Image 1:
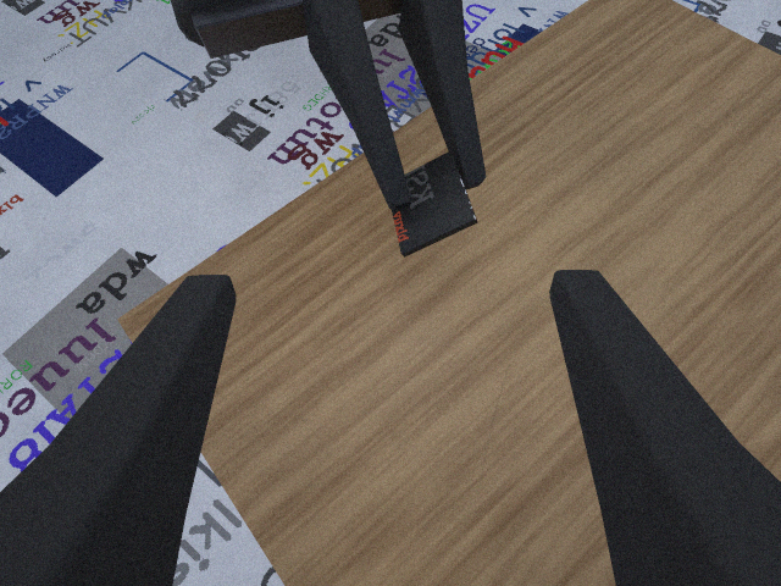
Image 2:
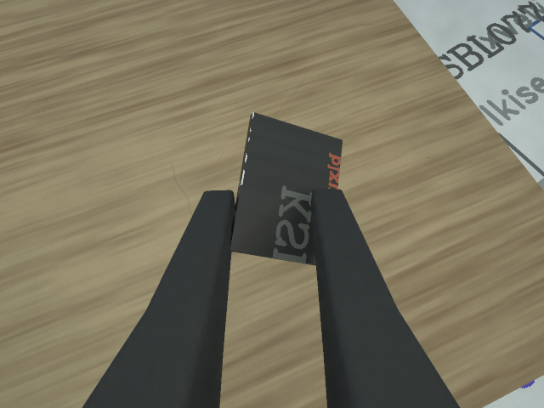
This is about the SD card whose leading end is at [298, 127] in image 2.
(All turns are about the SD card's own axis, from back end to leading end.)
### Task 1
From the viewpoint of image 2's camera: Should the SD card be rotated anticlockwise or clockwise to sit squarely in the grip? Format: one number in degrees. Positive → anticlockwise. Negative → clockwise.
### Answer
23

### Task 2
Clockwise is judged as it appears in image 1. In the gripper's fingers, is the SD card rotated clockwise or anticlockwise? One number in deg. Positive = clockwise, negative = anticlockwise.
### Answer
-23

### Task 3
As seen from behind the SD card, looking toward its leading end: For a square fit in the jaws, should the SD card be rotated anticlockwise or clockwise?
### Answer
Anticlockwise
